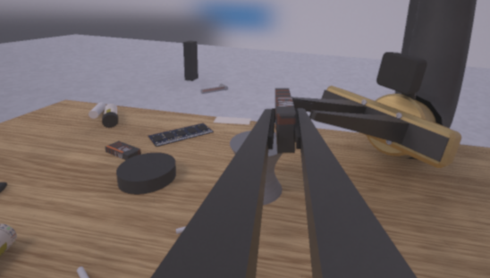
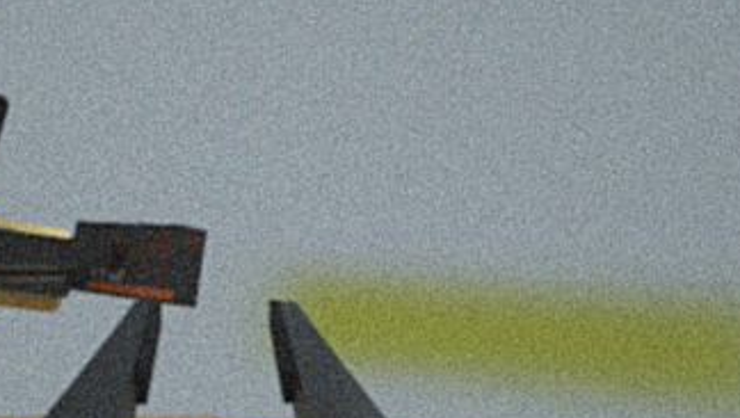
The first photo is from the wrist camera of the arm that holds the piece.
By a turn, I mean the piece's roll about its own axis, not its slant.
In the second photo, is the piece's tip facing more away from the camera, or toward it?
Toward

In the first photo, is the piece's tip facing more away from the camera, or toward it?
Away
